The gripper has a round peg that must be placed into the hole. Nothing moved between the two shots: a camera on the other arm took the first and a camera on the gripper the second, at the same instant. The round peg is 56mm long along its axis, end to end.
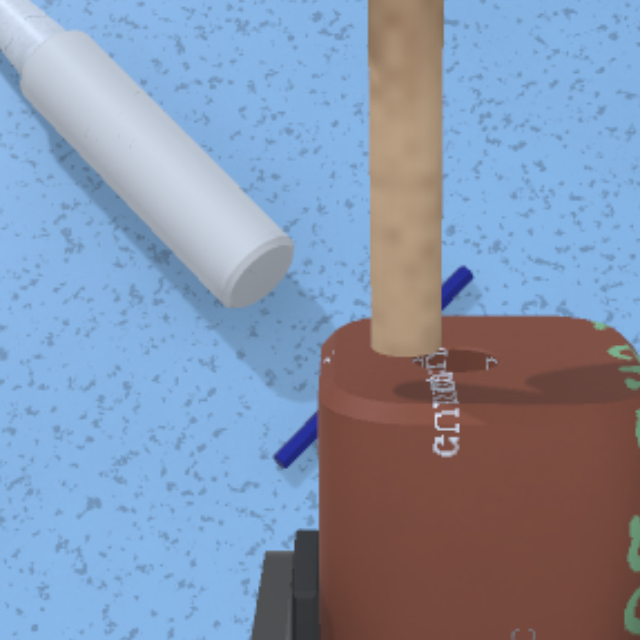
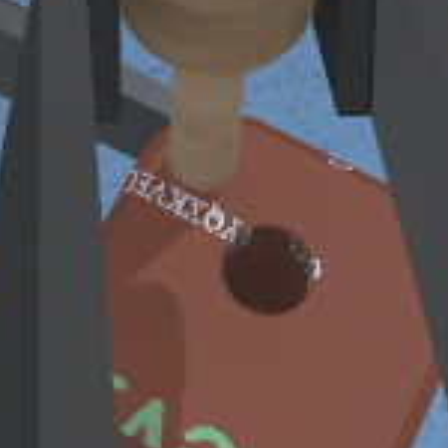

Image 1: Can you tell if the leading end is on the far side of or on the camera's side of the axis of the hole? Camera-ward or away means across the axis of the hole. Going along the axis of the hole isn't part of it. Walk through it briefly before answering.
Image 1: leading end at [406, 345], hole at [456, 358]
Image 2: leading end at [202, 158], hole at [267, 269]
Let g be the gap along the axis, d the offset away from image 1's camera, and s the offset to the right in image 1
s ≈ -4.5 mm
In image 1 it looks 1.0 mm out along the axis: 0.96 g + 0.28 d = 1.0
In image 2 it looks -8.0 mm across the axis (right is positive): 0.97 d - 0.24 s = -8.0
Solving: g = 3.8 mm, d = -9.4 mm
So: Camera's side

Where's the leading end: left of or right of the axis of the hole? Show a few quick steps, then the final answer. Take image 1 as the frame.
Leading end at [406, 345], hole at [456, 358]
Gap along the axis ≈ 3.8 mm
Pushed straight in, it lands at [405, 388]
Its miss has a component of 49.9 px left
Scale that way ≈ 11.2 px/mm
Offset = 49.9 / 11.2 = 4.5 mm
So: Left

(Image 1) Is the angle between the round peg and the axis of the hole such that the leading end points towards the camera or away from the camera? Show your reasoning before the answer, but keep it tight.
Leading end at [406, 345]
20 mm back along its center line: [405, 111]
If it were straight, that would be at [409, 110]
The difference has a component of 1.2 px towards the camera
At about 1.59 px/mm, that's 1.2 / 1.59 = 0.8 mm
Its rear end leans asin(0.8 / 20) = 2° that way, so its leading end points away from the camera
So: Away

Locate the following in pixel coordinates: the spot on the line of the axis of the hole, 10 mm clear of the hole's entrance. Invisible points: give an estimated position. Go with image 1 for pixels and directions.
[458, 252]

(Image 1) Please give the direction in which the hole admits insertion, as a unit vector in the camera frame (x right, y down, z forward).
[0.00, 0.95, 0.31]

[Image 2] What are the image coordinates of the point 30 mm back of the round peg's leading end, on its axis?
[214, 6]

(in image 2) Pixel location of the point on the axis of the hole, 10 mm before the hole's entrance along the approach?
[277, 231]

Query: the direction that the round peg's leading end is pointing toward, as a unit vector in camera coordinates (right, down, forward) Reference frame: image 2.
[0.01, 0.56, 0.83]

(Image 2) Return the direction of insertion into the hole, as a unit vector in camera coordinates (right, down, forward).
[-0.01, 0.54, 0.84]

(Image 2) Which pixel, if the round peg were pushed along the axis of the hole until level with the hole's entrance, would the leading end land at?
[200, 173]

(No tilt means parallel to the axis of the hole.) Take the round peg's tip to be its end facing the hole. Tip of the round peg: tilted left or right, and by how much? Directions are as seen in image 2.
Right by 2°

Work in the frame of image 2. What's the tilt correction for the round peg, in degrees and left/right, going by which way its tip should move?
2° left
